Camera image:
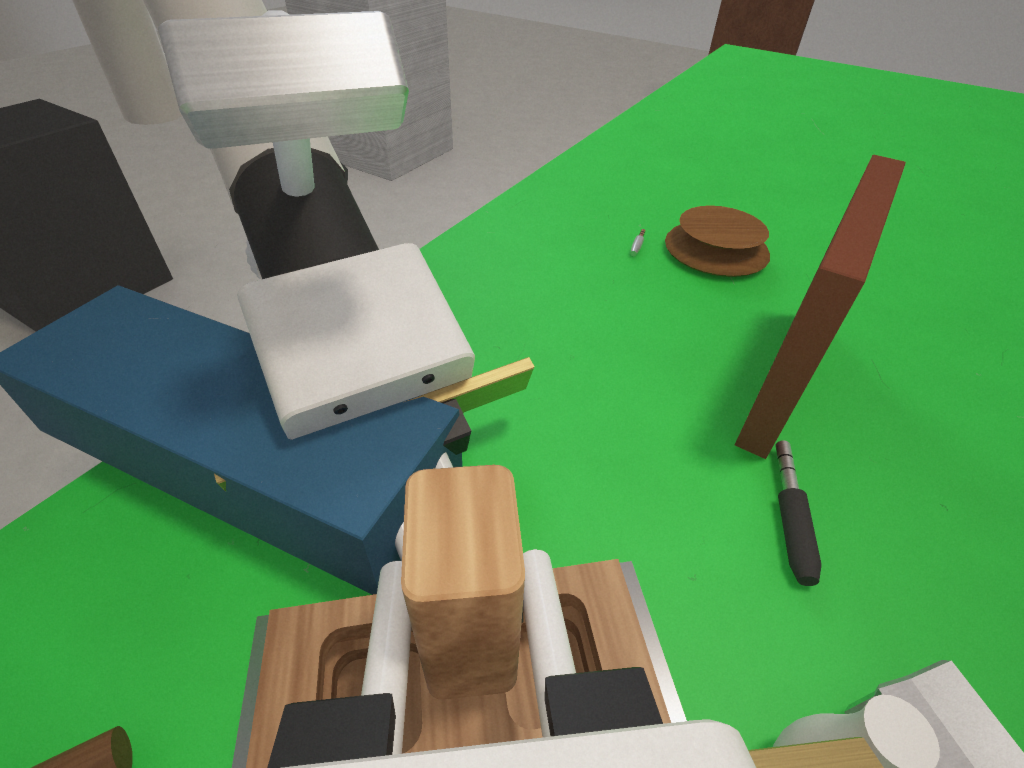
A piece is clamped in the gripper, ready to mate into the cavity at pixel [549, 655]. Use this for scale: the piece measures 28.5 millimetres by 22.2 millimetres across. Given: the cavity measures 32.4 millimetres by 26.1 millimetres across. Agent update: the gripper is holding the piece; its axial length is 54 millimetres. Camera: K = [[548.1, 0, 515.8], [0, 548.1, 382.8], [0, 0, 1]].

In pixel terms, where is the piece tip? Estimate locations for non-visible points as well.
(470, 637)
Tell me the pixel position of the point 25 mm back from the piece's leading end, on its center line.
(467, 593)
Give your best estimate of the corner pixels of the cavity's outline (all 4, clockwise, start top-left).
(493, 604), (581, 590), (614, 714), (511, 733)
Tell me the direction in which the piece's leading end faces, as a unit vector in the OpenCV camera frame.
[-0.03, 0.72, 0.69]
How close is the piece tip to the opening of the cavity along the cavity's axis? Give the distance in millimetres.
7 mm
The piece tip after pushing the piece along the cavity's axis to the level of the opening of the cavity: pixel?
(471, 647)
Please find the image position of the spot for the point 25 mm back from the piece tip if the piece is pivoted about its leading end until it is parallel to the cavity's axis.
(467, 594)
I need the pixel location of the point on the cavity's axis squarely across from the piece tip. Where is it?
(551, 646)
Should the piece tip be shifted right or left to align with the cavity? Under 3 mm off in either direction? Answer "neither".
Right
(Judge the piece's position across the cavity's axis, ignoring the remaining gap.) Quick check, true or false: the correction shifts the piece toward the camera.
True
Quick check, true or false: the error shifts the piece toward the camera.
False
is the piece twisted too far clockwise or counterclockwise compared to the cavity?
clockwise
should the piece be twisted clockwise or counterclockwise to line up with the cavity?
counterclockwise
